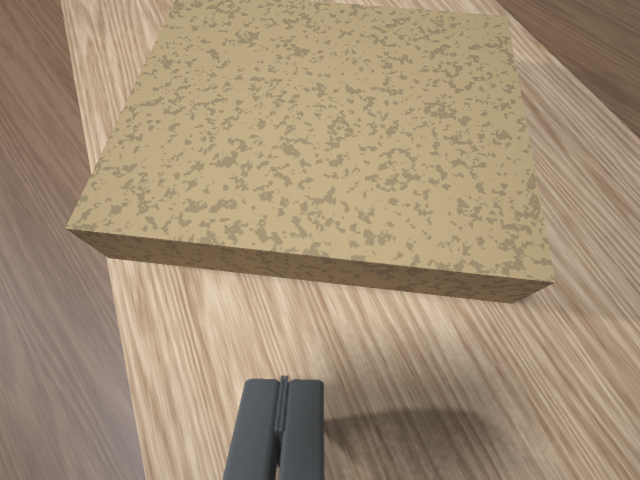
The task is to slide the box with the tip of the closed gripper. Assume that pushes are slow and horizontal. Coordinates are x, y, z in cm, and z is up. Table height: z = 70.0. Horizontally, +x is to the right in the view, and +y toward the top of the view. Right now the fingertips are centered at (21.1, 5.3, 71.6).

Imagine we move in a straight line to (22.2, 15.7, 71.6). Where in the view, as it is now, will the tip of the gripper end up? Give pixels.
(321, 137)

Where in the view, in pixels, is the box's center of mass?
(324, 126)

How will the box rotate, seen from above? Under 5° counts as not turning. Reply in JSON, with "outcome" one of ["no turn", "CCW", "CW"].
{"outcome": "no turn"}

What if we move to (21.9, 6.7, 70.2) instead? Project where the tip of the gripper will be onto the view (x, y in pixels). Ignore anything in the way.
(313, 352)

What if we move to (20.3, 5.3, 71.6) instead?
(262, 394)

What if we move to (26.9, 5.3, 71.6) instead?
(470, 394)

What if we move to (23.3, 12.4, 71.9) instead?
(348, 196)
